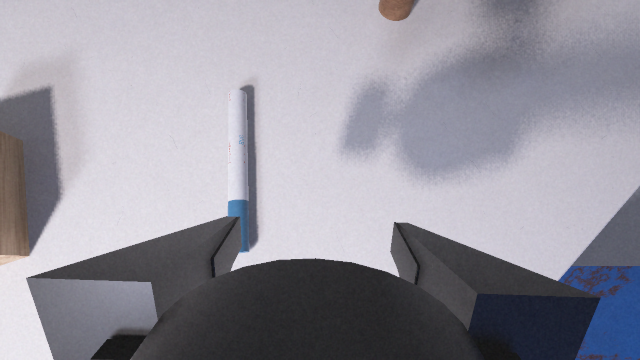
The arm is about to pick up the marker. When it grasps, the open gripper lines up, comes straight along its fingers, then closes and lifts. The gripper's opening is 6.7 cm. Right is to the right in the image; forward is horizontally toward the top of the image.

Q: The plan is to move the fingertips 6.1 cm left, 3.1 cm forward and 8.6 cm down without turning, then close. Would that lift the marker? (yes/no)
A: no
